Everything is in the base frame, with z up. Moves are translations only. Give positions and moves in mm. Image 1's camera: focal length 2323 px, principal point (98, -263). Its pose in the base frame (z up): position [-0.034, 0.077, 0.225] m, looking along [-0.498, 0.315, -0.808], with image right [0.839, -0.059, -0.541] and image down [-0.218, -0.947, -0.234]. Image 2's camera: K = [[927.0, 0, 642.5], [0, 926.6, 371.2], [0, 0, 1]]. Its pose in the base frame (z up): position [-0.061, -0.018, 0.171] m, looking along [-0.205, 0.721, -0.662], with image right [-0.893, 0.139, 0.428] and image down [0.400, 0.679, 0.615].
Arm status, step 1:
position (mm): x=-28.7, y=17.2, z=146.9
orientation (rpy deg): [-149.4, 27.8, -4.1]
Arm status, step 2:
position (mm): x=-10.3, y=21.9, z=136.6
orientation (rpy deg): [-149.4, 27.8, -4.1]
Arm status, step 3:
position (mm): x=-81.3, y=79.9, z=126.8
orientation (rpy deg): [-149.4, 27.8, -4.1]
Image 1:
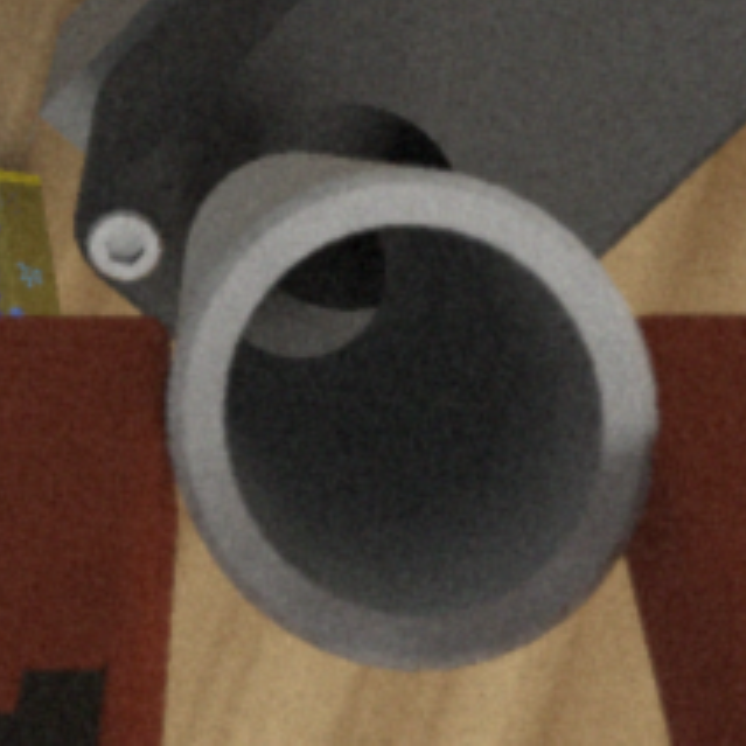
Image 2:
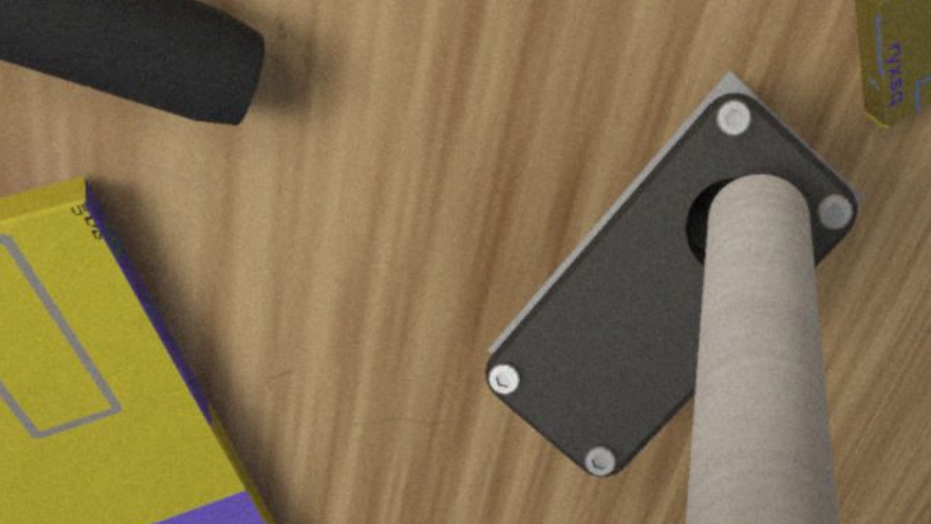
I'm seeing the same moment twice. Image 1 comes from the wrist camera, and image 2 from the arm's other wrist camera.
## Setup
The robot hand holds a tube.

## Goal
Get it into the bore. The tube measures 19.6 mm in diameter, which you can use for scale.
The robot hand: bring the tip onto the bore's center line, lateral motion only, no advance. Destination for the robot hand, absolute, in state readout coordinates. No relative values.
x=-76.7, y=81.4, z=125.6
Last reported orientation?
[-149.4, 27.8, -4.1]
